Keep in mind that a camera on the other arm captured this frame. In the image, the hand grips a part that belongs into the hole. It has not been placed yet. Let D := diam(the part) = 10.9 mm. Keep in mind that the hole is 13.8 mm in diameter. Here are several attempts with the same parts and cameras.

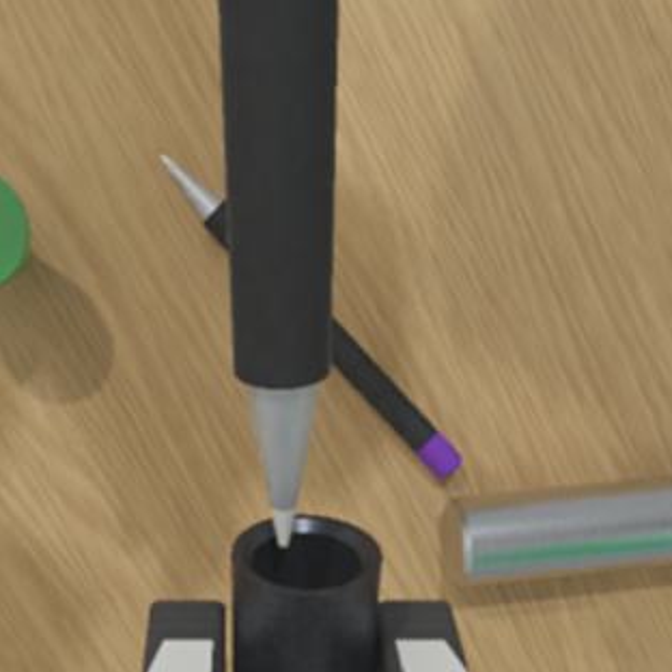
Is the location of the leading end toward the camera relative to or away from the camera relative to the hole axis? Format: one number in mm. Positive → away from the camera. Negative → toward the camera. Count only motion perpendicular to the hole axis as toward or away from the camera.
+2

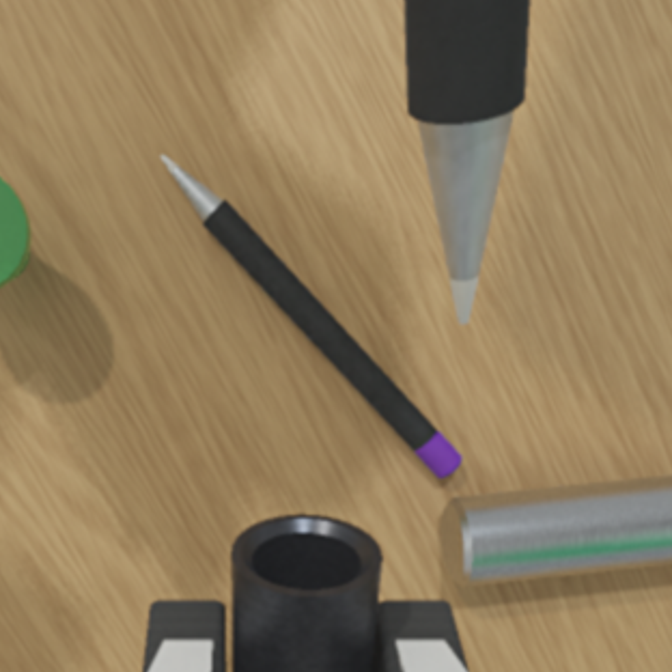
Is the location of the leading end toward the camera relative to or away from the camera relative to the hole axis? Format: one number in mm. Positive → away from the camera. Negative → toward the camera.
+8

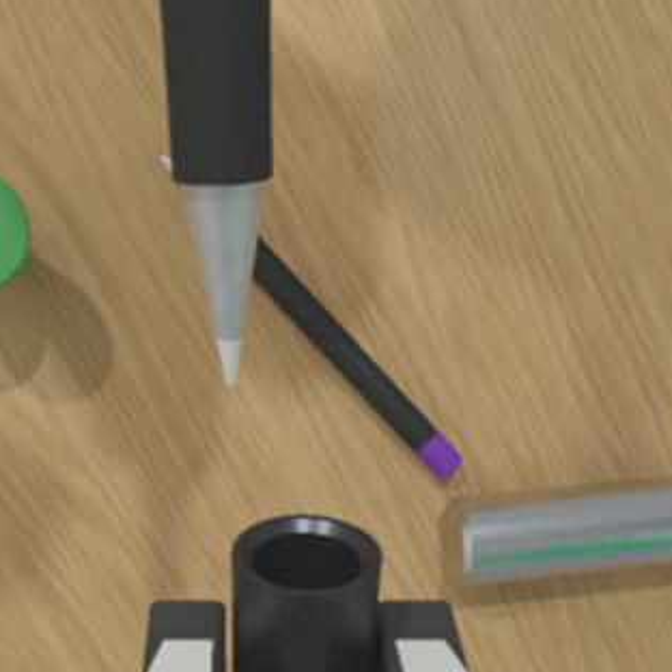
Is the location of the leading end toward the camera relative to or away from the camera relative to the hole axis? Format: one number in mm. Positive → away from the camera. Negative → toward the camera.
+8

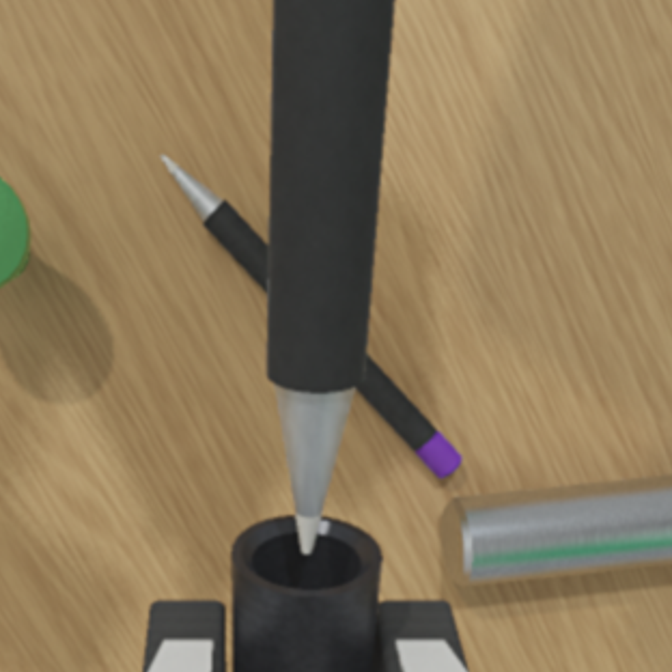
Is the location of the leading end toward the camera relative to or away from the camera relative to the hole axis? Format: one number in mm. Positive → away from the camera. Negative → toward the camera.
0

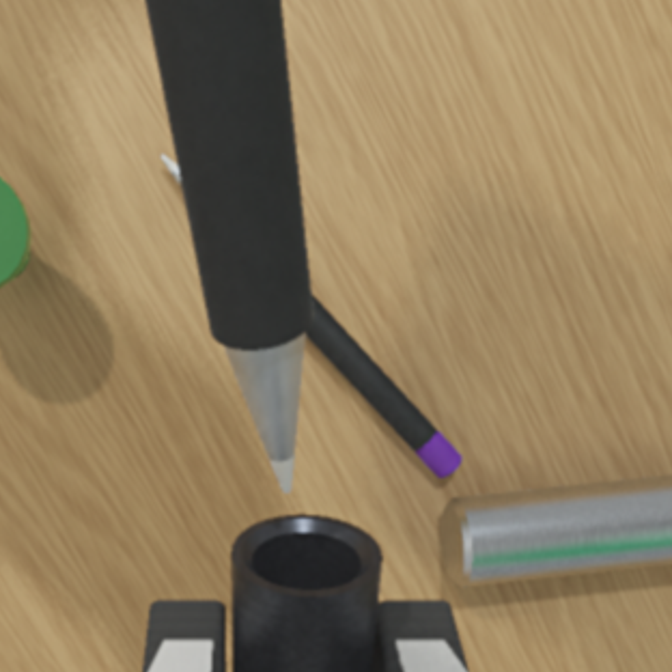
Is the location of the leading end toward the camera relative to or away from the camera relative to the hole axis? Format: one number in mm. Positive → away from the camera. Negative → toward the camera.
+2

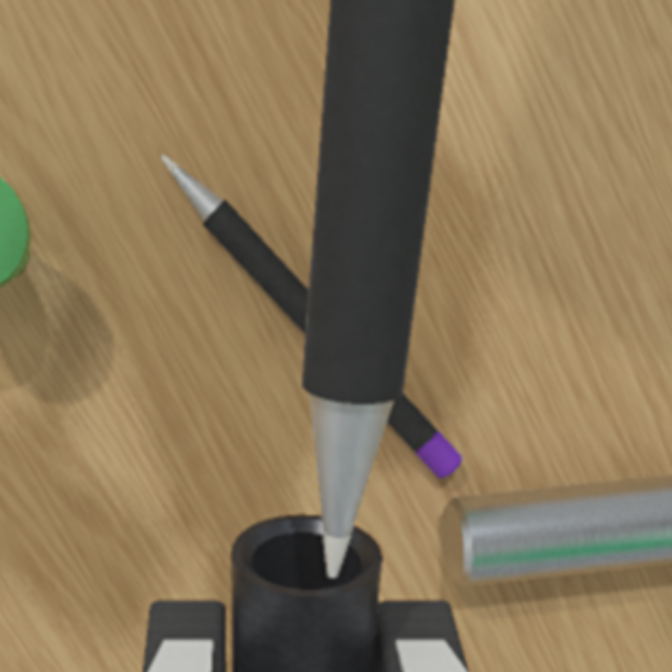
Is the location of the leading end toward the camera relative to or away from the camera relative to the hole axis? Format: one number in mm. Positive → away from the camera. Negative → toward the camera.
-5

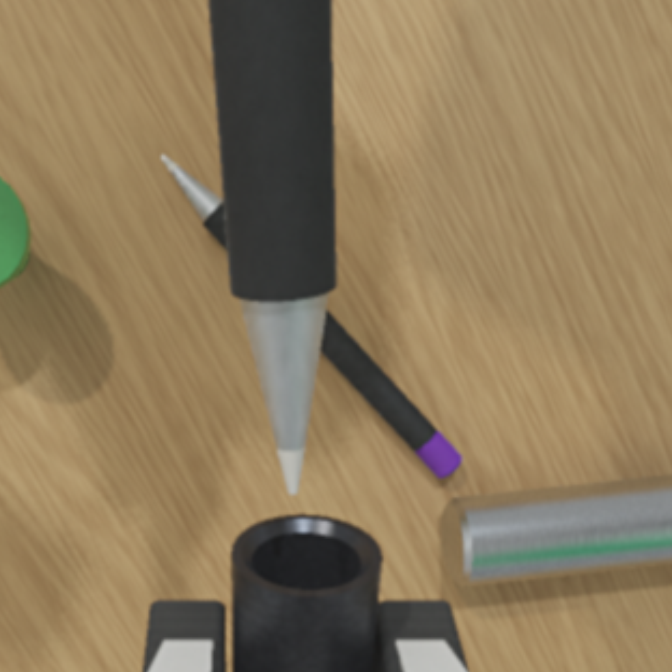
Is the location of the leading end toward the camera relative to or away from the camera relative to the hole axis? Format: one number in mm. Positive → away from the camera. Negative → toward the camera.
-4

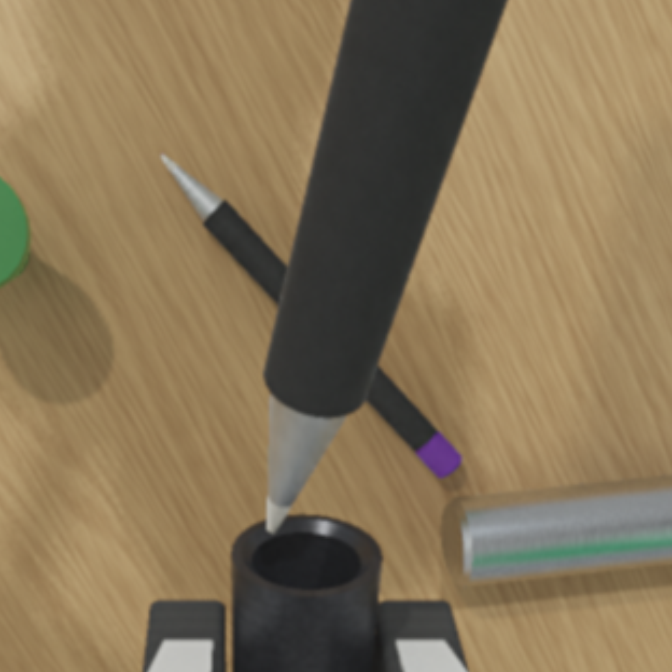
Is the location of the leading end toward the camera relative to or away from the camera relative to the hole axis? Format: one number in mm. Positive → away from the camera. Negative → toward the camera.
-1
